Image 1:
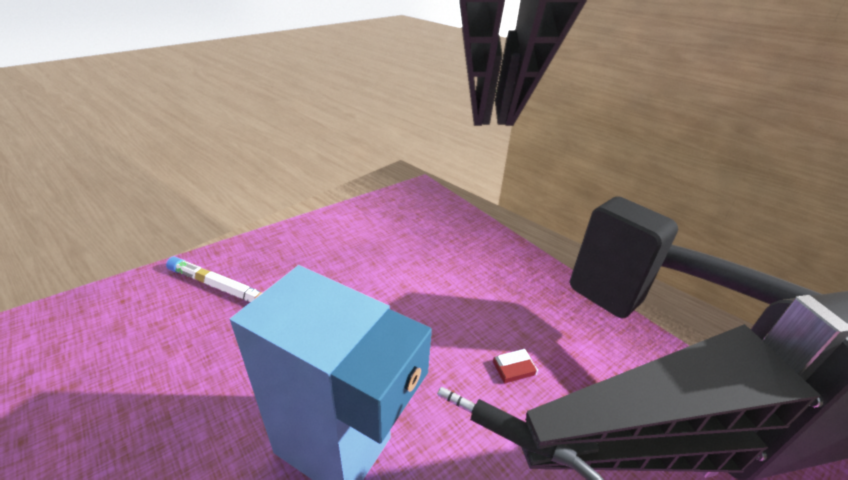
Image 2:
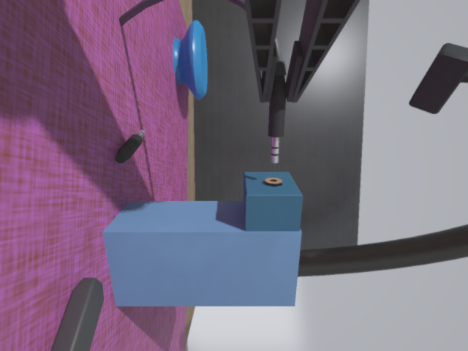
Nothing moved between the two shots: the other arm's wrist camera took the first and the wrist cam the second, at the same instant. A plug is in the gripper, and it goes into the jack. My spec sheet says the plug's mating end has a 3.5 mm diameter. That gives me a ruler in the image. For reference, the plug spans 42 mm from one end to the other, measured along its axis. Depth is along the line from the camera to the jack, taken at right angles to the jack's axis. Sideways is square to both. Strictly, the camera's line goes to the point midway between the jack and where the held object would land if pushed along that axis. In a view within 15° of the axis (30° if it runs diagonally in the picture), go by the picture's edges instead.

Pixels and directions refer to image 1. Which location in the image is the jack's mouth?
(414,379)
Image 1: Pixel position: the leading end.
(438,390)
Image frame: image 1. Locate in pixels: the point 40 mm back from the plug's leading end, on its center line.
(549,447)
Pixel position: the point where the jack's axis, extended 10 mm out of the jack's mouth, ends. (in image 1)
(439,392)
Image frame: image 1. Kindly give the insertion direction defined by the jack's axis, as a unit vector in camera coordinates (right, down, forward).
[-0.87, -0.32, 0.37]
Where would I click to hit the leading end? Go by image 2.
(274,163)
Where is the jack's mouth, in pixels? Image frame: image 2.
(273,180)
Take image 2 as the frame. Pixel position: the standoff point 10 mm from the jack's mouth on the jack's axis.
(274,162)
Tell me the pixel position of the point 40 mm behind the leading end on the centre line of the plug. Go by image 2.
(278,79)
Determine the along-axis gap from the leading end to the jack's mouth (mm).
9.7 mm
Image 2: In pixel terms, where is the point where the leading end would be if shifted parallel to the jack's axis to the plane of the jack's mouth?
(273,180)
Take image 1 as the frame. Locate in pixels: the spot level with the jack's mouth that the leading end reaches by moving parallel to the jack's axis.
(415,378)
